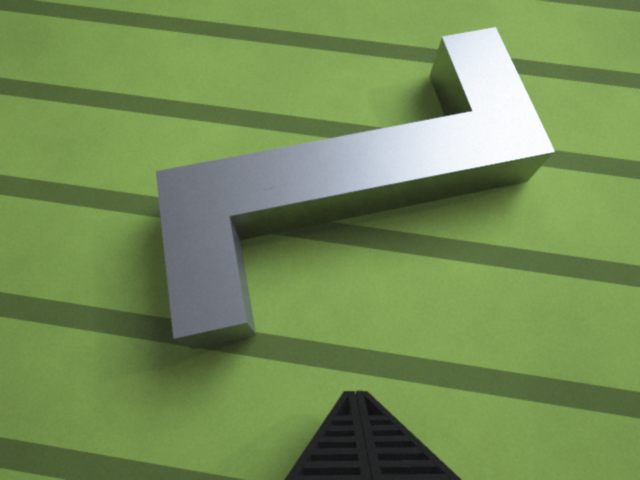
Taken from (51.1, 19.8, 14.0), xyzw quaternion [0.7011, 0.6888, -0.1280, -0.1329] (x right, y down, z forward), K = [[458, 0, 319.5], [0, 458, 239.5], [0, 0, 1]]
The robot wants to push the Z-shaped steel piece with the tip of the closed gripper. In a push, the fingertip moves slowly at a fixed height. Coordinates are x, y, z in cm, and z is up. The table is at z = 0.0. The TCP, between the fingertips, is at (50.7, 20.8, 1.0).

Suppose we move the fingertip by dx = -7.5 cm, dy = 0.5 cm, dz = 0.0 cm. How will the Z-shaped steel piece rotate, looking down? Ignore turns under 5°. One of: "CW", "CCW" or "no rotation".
no rotation

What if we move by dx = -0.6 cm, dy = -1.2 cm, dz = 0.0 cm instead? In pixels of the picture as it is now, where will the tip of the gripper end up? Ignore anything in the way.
(310, 380)
